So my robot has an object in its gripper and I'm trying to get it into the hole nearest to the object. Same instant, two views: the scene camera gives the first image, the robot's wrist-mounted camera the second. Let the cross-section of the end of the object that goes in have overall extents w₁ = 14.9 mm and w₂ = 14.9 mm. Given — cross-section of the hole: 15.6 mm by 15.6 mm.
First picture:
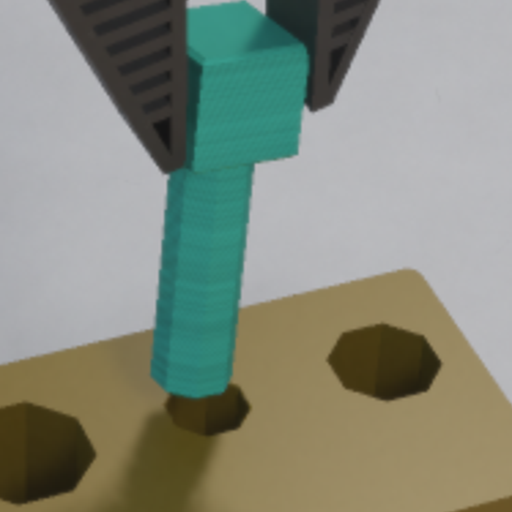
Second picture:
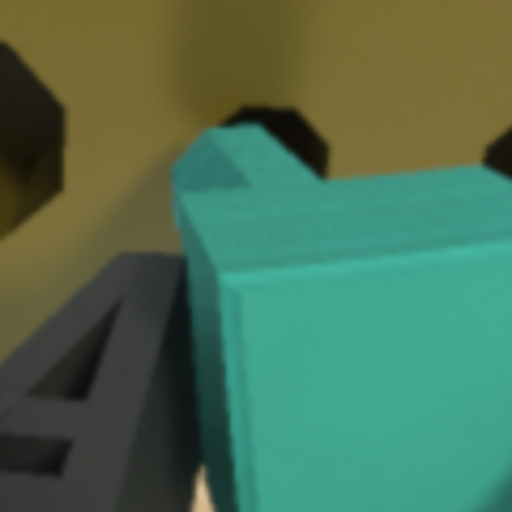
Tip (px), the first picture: [190, 380]
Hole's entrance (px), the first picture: [207, 406]
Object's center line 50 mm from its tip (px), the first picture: [213, 150]
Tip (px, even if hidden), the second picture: [234, 187]
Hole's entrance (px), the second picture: [265, 167]
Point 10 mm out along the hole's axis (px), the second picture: [268, 197]
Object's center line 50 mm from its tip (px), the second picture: [332, 315]
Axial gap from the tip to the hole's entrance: 8.0 mm
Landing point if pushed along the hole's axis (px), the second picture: [233, 164]
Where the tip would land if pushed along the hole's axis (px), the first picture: [188, 410]
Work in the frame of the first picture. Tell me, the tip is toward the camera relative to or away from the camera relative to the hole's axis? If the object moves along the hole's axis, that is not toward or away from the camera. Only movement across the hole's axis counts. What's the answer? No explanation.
Toward
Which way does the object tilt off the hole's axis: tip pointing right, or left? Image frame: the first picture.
Left
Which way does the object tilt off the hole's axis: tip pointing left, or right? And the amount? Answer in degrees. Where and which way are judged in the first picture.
Left, 2°
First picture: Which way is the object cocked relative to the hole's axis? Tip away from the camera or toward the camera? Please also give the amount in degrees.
Toward, 13°
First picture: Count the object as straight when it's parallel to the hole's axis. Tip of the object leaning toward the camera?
Yes
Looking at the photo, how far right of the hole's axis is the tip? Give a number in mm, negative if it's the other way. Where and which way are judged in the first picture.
-3.7
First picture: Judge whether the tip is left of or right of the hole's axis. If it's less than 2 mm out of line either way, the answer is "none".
Left
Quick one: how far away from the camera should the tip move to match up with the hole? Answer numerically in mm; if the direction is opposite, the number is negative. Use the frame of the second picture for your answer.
+0.6
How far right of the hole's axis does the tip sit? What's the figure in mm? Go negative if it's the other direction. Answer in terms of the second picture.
-3.9
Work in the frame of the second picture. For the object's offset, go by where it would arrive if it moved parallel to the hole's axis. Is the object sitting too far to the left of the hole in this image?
Yes
